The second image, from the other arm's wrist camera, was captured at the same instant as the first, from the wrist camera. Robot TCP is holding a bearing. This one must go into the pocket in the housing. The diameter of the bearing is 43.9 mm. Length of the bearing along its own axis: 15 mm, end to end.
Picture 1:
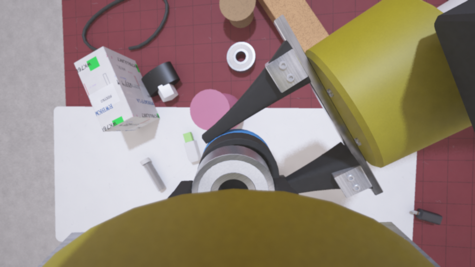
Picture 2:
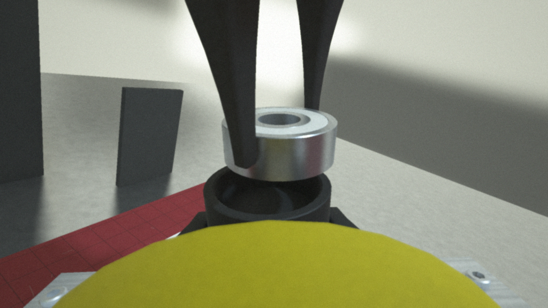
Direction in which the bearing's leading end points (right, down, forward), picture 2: [0.00, 0.92, 0.39]
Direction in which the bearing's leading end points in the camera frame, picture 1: [-0.02, -0.23, 0.97]
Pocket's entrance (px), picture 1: [238, 178]
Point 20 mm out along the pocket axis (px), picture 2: [266, 137]
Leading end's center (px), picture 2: [279, 155]
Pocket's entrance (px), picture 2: [267, 182]
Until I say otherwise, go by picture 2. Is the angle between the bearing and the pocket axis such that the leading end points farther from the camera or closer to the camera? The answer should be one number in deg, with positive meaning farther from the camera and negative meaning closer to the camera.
0.1
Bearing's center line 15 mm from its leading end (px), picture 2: [279, 119]
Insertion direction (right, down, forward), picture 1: [-0.03, -0.24, 0.97]
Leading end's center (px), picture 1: [233, 181]
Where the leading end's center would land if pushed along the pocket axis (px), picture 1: [233, 172]
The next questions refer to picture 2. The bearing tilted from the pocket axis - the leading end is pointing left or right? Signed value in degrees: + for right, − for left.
-0.7
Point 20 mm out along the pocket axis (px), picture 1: [239, 194]
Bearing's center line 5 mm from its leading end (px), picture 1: [233, 185]
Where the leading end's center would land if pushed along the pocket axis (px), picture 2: [279, 181]
